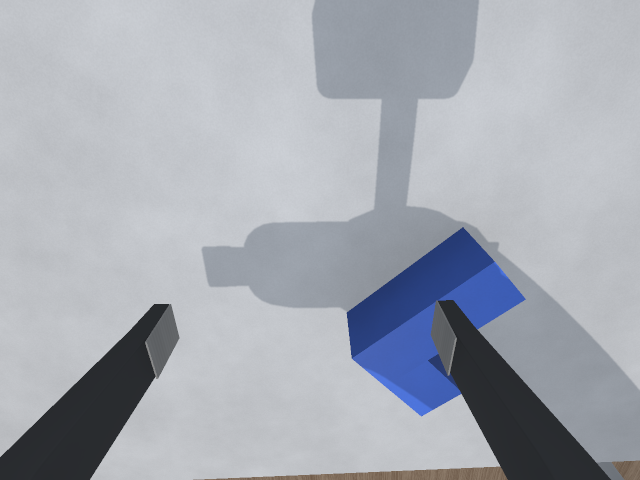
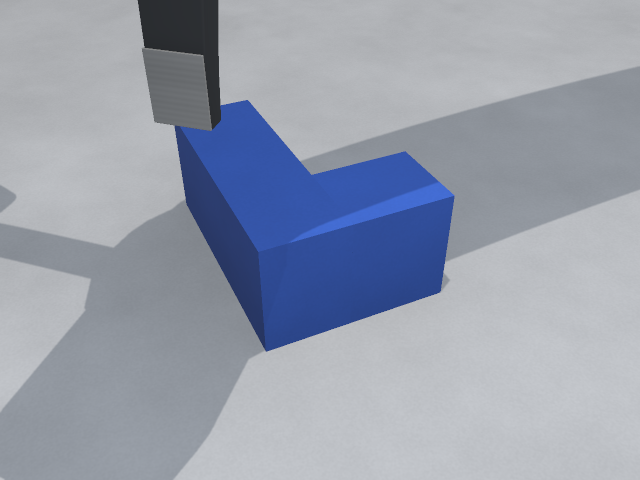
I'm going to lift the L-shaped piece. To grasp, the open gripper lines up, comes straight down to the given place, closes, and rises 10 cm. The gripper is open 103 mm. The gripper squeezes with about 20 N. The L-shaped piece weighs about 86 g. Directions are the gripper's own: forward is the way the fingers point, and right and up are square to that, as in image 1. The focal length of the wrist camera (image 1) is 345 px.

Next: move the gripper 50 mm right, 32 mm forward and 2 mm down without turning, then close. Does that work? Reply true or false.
true

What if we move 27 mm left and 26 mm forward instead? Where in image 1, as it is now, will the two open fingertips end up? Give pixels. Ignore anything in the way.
[137, 286] and [358, 283]

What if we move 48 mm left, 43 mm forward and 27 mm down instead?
[127, 311] and [315, 309]

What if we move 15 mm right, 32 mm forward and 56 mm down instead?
[244, 363] and [429, 361]

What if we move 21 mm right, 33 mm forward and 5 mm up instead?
[244, 268] and [458, 265]
